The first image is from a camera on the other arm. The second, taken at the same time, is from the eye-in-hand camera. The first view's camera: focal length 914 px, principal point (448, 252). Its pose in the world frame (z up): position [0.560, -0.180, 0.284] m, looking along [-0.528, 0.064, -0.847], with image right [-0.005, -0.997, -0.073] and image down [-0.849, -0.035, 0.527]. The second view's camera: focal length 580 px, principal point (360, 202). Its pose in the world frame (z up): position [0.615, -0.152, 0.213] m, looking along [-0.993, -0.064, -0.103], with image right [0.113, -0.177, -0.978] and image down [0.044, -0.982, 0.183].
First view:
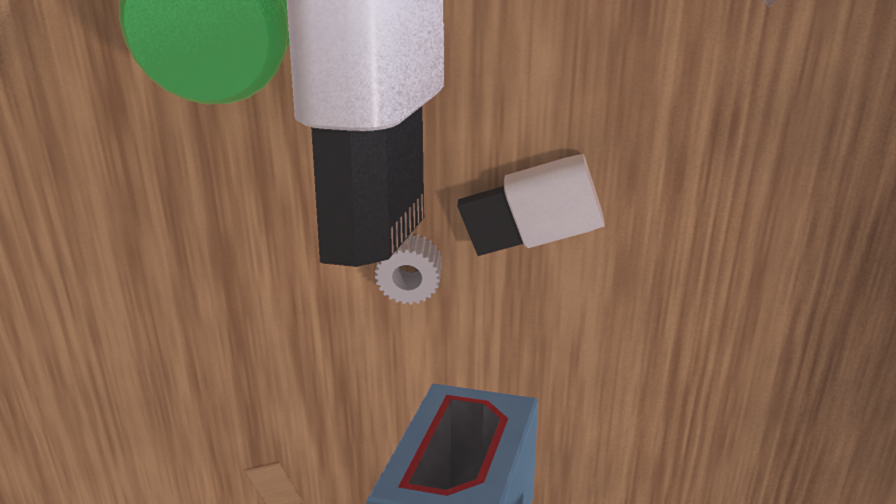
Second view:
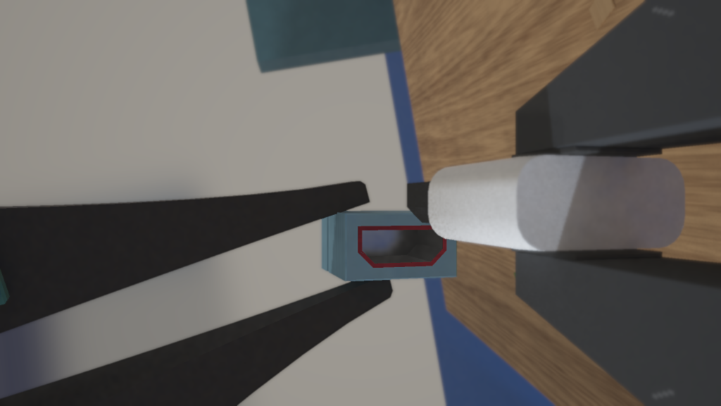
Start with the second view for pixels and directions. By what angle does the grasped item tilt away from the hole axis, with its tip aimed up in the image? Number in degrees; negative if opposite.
-1
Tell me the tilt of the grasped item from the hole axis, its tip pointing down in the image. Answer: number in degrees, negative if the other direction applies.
1
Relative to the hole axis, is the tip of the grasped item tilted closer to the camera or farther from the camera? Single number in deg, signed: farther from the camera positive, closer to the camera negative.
1
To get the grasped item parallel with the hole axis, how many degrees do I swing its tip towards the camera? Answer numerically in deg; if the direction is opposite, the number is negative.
1
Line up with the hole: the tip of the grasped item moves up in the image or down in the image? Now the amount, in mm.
11 mm down
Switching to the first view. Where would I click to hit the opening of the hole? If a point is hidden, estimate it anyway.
(460, 442)
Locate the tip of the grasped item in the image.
(379, 236)
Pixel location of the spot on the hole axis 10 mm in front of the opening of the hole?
(461, 380)
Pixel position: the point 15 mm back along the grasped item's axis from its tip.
(375, 124)
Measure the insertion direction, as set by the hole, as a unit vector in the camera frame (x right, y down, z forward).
[-0.01, 0.93, 0.37]
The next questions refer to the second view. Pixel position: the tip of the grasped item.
(455, 203)
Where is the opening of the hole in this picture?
(403, 246)
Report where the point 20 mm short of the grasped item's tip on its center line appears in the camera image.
(504, 203)
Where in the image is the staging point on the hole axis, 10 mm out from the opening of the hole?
(417, 249)
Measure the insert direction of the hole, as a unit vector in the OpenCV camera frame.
[-0.28, -0.01, 0.96]
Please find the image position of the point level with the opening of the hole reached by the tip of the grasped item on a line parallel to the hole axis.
(404, 201)
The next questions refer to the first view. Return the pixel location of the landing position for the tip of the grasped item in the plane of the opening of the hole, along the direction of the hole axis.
(383, 429)
